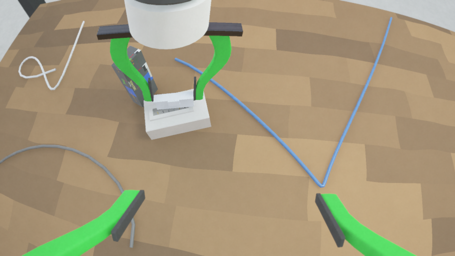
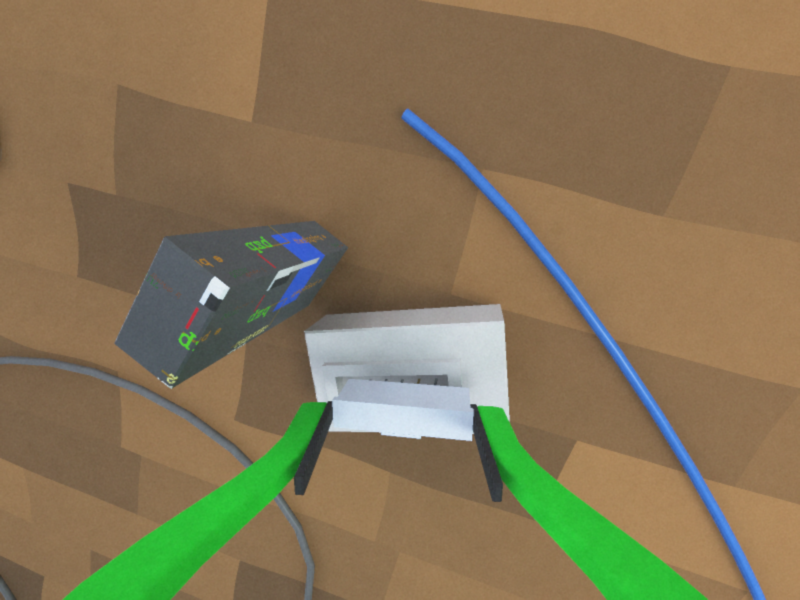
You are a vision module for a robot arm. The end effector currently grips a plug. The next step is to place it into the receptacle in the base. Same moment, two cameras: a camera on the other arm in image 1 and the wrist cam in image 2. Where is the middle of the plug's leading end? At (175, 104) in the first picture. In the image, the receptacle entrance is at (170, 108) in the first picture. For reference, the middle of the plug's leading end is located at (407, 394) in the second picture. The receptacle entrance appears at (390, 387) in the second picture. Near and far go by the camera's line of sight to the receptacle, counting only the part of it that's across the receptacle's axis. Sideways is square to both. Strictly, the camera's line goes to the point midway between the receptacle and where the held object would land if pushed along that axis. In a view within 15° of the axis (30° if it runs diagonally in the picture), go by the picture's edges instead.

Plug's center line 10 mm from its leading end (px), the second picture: (403, 410)
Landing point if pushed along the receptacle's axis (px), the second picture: (410, 387)
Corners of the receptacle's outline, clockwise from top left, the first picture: (152, 108), (187, 100), (189, 107), (153, 115)
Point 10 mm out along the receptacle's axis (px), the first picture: (168, 103)
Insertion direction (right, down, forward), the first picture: [0.04, 0.46, 0.89]
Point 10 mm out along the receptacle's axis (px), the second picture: (383, 402)
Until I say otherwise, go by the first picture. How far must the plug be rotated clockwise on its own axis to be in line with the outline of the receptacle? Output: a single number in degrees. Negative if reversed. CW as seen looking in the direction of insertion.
-7
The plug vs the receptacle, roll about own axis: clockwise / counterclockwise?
Clockwise
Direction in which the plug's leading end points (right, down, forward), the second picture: [0.16, -0.24, 0.96]
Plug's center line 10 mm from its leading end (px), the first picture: (174, 99)
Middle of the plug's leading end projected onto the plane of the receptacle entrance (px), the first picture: (176, 107)
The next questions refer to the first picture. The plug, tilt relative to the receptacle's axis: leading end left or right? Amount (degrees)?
Left, 3 degrees
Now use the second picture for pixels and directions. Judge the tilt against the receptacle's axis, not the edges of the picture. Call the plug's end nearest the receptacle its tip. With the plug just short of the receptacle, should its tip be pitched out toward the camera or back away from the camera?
Out toward the camera
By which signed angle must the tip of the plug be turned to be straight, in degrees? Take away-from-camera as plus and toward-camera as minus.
-2°
